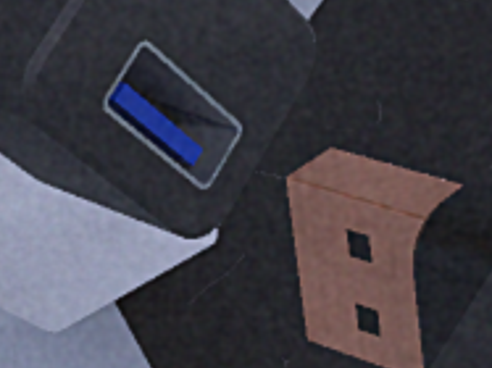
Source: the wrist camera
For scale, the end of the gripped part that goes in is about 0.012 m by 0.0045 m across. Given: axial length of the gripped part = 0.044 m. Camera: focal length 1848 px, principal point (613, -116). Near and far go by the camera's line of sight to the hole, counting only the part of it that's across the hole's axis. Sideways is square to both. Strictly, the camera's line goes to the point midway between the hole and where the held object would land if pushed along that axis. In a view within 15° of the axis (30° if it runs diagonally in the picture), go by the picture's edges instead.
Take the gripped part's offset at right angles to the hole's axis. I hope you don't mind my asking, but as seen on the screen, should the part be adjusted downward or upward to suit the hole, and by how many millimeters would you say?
Upward, 4.6 mm
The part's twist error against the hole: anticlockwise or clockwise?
The twist error is clockwise.
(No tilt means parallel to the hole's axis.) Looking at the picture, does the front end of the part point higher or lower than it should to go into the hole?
lower
